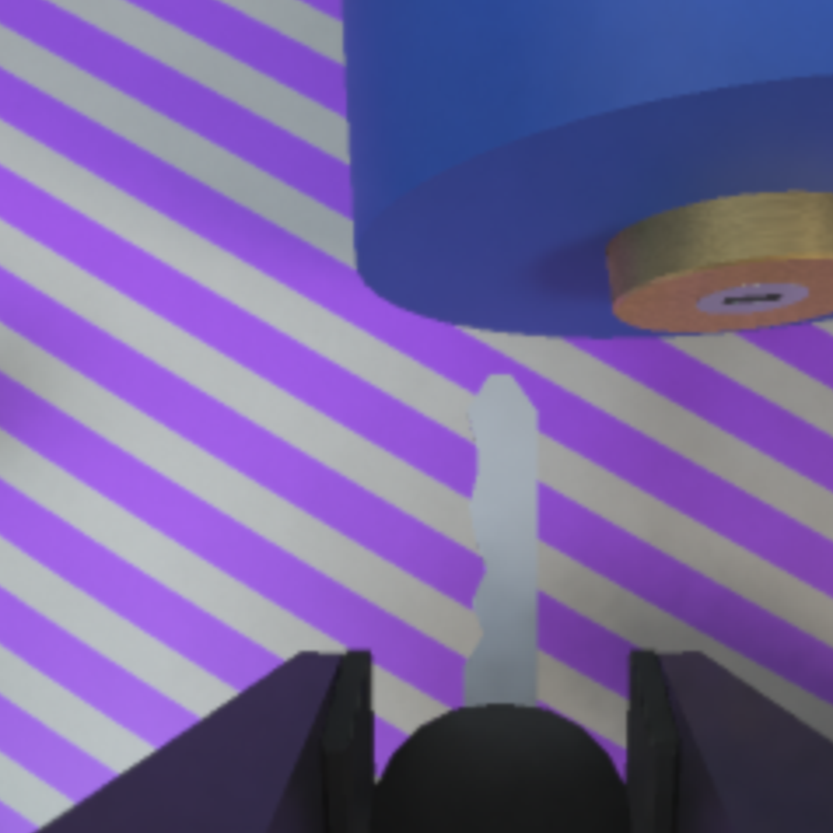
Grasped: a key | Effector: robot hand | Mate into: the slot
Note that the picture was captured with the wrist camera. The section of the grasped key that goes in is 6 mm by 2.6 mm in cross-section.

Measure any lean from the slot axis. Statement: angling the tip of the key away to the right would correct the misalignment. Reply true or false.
false
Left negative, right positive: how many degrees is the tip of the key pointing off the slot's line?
5°
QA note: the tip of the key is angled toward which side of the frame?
Right
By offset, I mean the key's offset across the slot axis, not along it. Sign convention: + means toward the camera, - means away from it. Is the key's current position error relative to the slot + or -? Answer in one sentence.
The error is +.
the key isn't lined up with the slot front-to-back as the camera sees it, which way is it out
forward, toward the camera
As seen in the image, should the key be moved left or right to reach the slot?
Right
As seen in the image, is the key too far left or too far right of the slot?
Too far left
